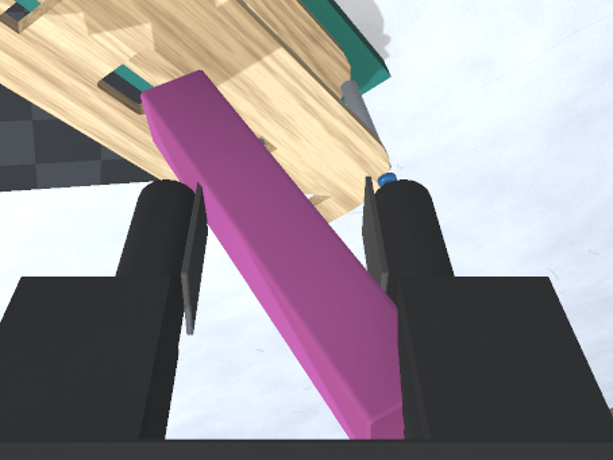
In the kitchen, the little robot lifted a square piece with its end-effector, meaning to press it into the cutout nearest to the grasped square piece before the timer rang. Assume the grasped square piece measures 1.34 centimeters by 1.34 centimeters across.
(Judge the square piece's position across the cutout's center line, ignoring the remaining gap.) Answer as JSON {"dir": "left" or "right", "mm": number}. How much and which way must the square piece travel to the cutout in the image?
{"dir": "left", "mm": 5.4}
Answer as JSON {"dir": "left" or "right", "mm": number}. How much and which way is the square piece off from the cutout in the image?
{"dir": "right", "mm": 5.4}
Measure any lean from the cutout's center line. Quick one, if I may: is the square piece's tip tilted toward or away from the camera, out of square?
Away
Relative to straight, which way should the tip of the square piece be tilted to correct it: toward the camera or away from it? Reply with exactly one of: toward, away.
toward
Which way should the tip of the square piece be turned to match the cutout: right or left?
Right
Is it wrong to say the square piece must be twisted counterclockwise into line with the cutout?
No
